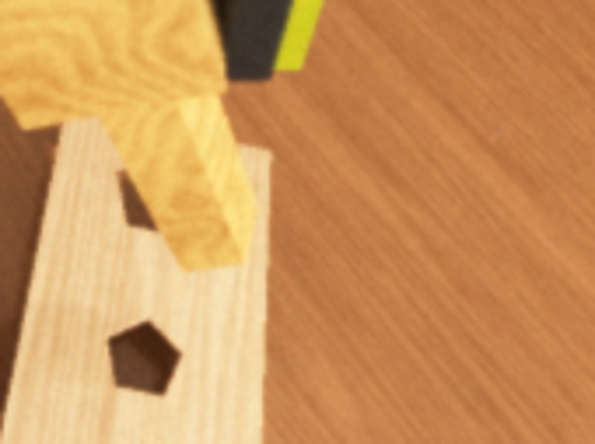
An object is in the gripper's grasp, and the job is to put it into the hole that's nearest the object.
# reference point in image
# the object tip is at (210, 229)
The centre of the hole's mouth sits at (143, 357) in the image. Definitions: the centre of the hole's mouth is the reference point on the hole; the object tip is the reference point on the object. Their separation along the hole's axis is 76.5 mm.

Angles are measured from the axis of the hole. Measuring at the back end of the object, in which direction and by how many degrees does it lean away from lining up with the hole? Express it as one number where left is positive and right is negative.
+28.8°

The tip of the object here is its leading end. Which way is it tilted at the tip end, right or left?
right

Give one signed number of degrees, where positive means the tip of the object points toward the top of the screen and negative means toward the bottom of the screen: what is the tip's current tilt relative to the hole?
-2.9

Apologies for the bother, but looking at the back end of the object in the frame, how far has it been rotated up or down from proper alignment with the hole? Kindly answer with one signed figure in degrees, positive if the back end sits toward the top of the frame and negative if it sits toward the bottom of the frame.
+2.9°

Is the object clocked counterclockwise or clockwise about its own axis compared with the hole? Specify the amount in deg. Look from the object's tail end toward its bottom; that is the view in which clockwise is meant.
8.5° counterclockwise

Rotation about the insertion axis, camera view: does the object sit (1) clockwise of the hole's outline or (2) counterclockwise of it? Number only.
2

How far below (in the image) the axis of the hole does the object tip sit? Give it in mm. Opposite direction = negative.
-2

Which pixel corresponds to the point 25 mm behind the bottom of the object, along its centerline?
(183, 169)

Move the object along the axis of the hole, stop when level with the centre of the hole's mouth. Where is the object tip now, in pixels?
(130, 349)
